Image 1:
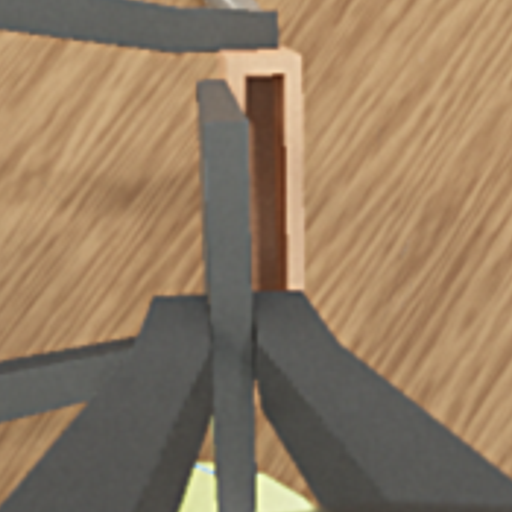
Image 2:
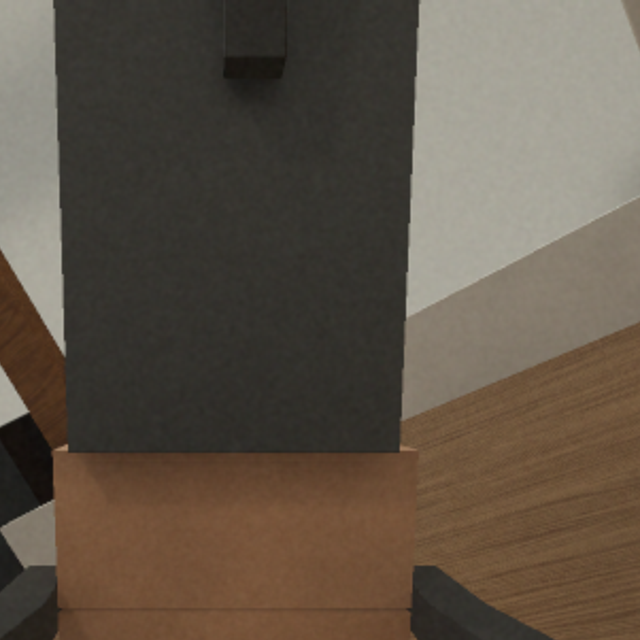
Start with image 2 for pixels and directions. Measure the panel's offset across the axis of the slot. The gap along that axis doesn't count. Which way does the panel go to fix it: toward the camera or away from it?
Away from the camera, 11.3 mm.
